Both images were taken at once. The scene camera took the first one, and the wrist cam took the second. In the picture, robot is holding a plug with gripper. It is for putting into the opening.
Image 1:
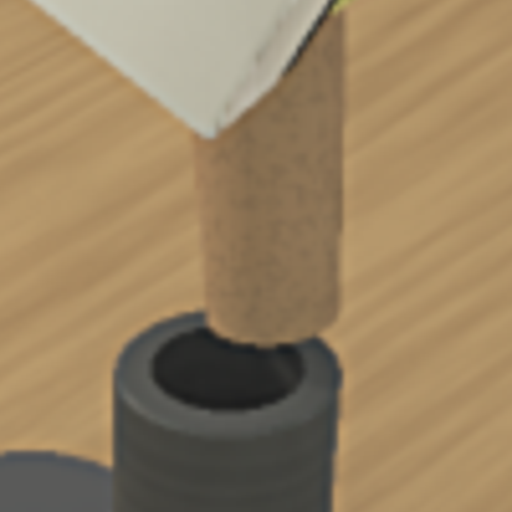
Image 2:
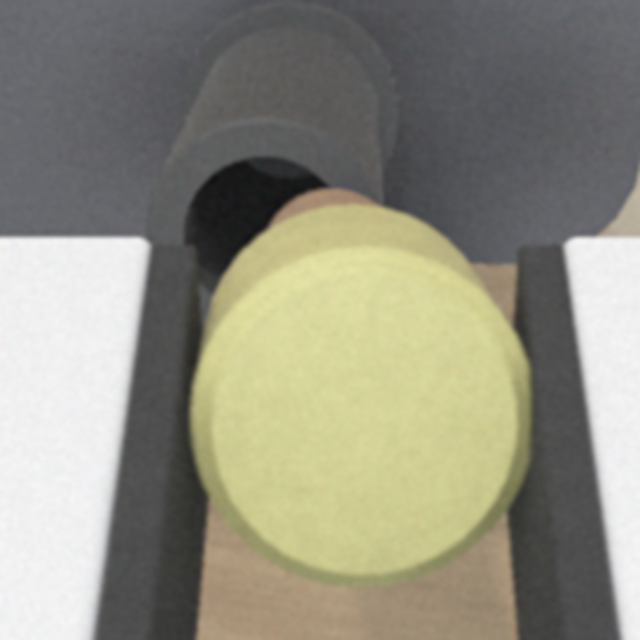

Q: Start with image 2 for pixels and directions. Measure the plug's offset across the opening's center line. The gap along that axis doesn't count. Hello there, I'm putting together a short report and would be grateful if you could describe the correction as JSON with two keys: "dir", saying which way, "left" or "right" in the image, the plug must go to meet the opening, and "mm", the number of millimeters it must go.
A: {"dir": "left", "mm": 4.9}
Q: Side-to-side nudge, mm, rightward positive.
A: -4.9 mm
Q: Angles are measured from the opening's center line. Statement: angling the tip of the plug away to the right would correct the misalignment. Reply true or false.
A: true
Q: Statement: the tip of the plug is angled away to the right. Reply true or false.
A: false
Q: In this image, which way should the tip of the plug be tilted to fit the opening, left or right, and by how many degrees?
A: Right, 2 degrees
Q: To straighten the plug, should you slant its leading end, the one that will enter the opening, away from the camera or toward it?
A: toward
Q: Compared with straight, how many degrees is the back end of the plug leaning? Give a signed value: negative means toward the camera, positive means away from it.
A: -7°
